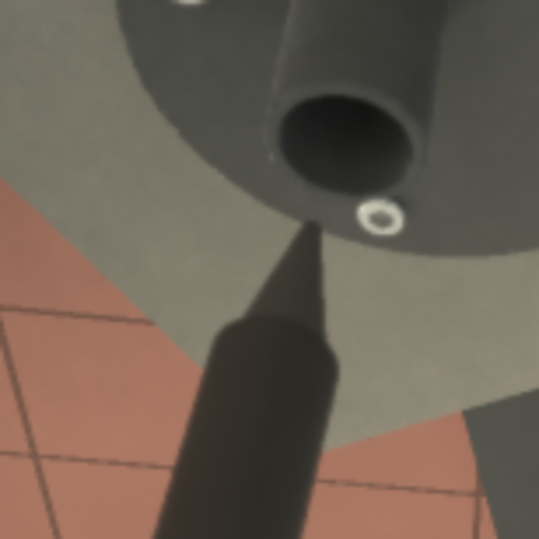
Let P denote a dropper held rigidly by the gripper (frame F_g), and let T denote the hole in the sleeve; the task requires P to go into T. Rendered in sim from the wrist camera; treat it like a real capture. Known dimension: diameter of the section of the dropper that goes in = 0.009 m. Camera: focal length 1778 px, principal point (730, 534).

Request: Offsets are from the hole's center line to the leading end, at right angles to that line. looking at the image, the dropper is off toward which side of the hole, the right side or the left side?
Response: the left side
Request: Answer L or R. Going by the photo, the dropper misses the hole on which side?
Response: L
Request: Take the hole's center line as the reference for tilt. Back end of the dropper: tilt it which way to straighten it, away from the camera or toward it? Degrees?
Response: Away from the camera, 6°
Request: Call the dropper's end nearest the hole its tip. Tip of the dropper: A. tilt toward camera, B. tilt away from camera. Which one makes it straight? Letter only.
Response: A
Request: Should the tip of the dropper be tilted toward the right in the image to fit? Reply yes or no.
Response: no
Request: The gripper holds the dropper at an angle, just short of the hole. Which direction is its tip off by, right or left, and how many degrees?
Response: Right, 3 degrees
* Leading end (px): (311, 227)
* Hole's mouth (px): (345, 146)
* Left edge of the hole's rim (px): (277, 130)
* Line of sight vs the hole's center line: 44 deg
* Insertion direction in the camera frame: [0.00, -0.82, 0.58]
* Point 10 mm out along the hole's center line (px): (333, 216)
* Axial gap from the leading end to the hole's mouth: 12.4 mm
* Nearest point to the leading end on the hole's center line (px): (329, 234)
